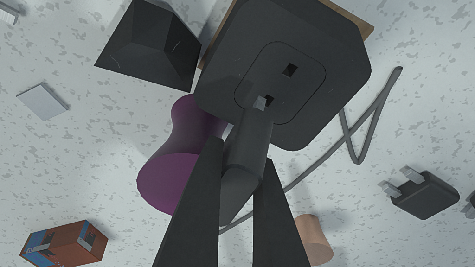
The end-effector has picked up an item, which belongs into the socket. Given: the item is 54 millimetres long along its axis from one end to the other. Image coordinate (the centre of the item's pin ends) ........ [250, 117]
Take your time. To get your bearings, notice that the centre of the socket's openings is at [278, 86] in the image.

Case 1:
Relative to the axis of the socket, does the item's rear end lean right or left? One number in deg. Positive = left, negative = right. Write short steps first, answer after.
Tip at [250, 117]
50 mm back along its center line: [228, 192]
If it were straight, that would be at [238, 193]
The difference has a component of 10.1 px left
At about 2.54 px/mm, that's 10.1 / 2.54 = 4.0 mm
Its rear end leans asin(4.0 / 50) = 5° that way, so its tip points right
Answer: 5

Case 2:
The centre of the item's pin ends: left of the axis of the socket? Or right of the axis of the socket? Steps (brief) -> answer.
Tip at [250, 117], socket at [278, 86]
Gap along the axis ≈ 18.7 mm
Pushed straight in, it lands at [253, 96]
Its miss has a component of 23.9 px left
Scale that way ≈ 1.9 px/mm
Offset = 23.9 / 1.9 = 12.6 mm
Answer: left

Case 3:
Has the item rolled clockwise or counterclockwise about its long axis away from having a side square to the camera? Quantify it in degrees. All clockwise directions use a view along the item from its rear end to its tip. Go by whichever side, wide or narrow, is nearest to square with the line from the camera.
clockwise, 13°

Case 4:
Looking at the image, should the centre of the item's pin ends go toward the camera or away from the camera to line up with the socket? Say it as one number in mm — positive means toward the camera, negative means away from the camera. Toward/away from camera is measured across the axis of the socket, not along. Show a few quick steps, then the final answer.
Tip at [250, 117], socket at [278, 86]
Gap along the axis ≈ 18.7 mm
Pushed straight in, it lands at [253, 96]
Its miss has a component of 11.8 px away from the camera
Scale that way ≈ 1.6 px/mm
Offset = 11.8 / 1.6 = 7.4 mm
Answer: 7.4

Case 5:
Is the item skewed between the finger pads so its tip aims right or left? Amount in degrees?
right, 5°

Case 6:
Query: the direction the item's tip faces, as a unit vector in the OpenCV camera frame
[0.19, -0.63, 0.75]

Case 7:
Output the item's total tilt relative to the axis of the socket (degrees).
5°
